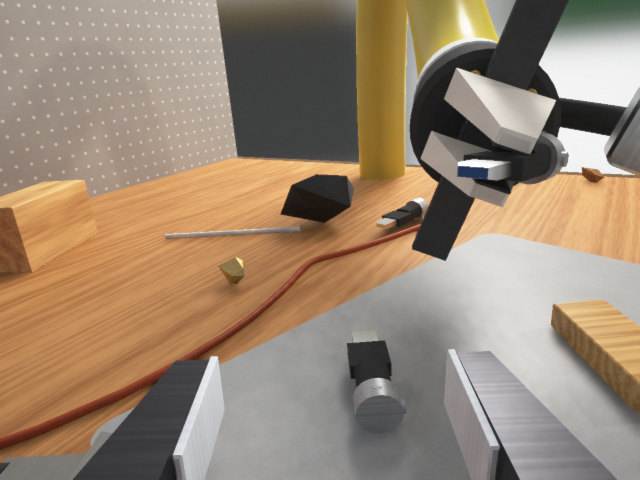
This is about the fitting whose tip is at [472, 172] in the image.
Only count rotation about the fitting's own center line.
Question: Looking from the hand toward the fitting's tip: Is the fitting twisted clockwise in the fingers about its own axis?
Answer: yes

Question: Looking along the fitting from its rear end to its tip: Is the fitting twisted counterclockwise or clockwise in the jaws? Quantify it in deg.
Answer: 21° clockwise

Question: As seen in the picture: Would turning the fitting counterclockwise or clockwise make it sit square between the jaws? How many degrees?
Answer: 21° clockwise
